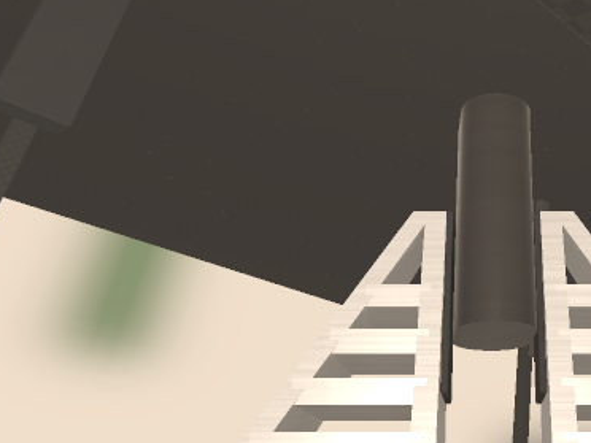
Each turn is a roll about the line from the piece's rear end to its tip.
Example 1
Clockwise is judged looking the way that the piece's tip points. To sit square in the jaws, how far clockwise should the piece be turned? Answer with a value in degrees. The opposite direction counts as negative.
-6
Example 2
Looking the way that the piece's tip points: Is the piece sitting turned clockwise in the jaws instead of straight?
Yes
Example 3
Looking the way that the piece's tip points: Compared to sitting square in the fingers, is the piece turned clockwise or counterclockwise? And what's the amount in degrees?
Clockwise, 6°
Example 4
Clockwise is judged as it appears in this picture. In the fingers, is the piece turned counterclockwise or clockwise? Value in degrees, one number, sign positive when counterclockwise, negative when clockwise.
-6
